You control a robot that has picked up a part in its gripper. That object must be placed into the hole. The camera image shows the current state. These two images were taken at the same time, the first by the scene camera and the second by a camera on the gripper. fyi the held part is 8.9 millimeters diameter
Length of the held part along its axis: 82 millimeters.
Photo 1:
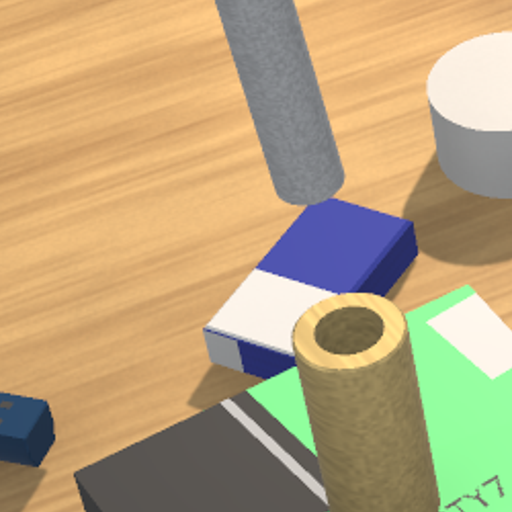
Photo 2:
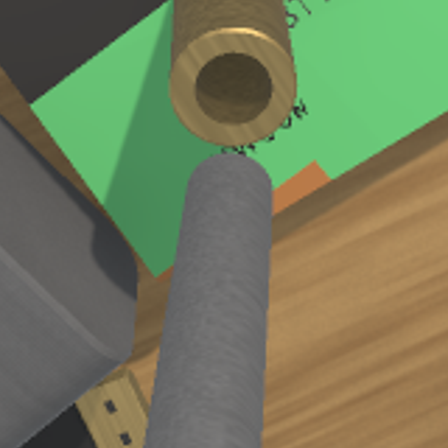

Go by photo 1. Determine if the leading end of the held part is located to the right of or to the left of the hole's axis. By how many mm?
Left, 1.0 mm
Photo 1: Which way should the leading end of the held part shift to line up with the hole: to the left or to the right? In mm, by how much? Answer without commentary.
Right, 1.0 mm
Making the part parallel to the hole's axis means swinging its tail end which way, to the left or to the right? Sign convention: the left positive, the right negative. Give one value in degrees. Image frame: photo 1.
-4
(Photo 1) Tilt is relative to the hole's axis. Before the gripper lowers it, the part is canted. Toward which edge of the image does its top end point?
Left
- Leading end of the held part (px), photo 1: (310,184)
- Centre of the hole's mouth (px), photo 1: (349,330)
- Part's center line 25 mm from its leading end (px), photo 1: (263,29)
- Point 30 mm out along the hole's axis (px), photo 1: (313,157)
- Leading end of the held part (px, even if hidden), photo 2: (230,190)
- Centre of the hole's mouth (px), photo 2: (233,89)
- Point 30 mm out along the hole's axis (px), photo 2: (240,204)
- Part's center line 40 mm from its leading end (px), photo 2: (204,430)
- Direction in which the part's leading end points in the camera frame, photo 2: [-0.02, -0.26, 0.97]
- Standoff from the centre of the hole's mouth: 26.1 mm
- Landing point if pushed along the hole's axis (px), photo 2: (225,92)
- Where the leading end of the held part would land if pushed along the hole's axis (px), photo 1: (341,333)
